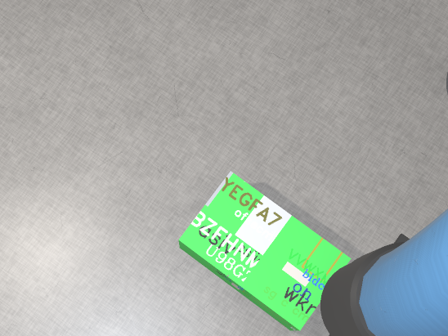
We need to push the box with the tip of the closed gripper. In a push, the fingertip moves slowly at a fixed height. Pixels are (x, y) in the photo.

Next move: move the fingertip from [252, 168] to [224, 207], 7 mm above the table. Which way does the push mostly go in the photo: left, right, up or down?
down

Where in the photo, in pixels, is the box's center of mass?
[261, 253]

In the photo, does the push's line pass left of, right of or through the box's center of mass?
Left of it

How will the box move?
It slides, and turns counterclockwise by about 25° (seen from above).
